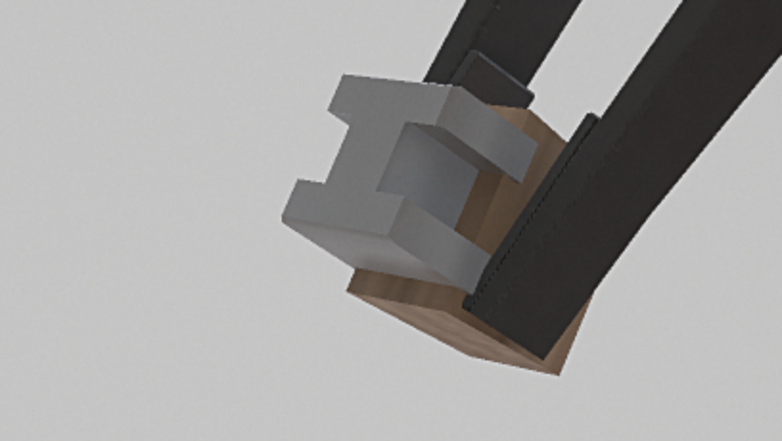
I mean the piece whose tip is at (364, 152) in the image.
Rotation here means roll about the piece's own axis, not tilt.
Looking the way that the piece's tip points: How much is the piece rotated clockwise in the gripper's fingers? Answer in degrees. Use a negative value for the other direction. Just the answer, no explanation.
15.5
